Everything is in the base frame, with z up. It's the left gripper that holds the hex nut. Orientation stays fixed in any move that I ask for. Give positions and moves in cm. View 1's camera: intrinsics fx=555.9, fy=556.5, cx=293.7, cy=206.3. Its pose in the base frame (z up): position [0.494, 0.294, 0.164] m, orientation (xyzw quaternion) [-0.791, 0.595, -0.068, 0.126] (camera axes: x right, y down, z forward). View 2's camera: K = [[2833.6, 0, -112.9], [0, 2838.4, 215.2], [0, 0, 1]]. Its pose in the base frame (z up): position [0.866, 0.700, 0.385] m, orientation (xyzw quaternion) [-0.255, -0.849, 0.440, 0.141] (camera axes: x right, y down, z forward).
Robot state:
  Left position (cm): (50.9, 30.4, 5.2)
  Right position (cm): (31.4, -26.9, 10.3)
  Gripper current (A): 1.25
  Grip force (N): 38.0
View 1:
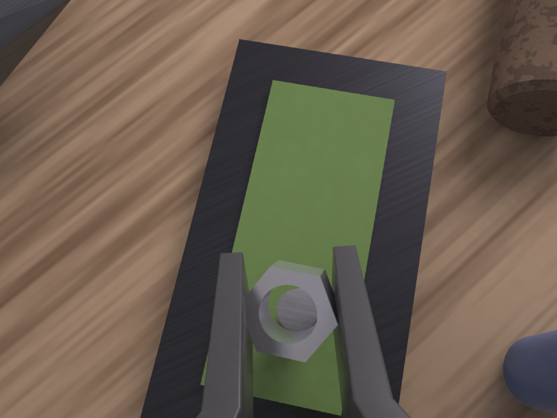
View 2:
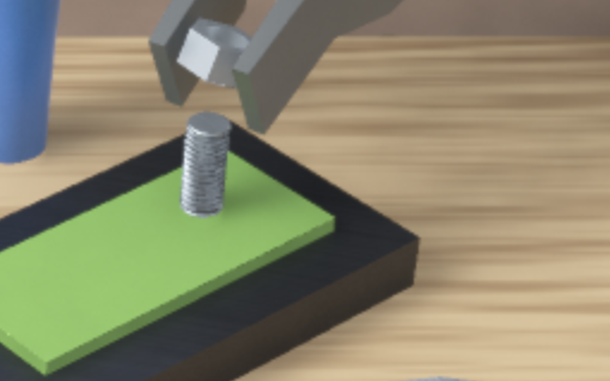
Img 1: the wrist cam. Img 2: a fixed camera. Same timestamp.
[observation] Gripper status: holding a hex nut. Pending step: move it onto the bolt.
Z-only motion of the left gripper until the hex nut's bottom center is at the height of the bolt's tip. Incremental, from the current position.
(0.0, 0.0, -1.3)
